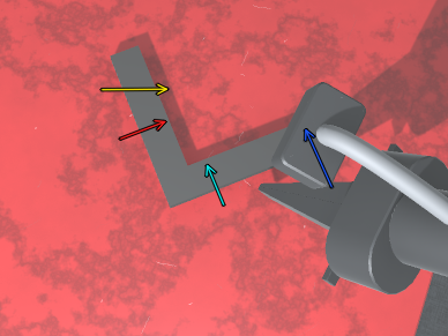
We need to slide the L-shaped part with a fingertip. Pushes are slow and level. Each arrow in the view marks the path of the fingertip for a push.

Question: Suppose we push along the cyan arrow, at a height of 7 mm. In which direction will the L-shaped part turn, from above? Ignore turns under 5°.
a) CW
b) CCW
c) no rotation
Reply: c
